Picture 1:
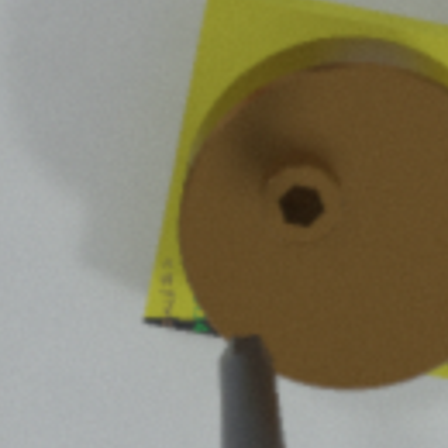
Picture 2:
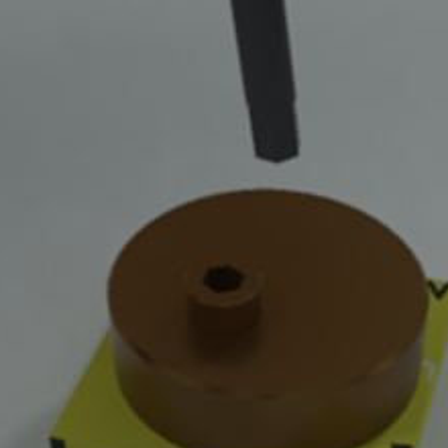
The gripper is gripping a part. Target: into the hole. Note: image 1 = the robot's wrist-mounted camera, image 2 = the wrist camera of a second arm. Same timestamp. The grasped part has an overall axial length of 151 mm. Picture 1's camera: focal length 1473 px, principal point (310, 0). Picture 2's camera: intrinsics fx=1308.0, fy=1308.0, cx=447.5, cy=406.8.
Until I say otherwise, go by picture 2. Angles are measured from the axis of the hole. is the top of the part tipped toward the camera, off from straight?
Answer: no
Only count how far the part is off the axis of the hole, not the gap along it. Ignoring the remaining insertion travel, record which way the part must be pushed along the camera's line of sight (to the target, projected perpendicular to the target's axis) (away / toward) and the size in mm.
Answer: Away, 9.9 mm
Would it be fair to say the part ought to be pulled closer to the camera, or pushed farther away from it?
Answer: pushed
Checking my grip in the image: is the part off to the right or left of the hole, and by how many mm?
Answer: Right, 9.7 mm
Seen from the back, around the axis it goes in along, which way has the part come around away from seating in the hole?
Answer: Counterclockwise
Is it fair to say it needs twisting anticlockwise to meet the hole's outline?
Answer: No
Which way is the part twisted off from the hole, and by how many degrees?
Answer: Counterclockwise, 12°
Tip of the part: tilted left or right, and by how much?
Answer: Right by 7°
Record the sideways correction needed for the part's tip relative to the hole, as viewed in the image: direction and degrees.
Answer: Left, 7°
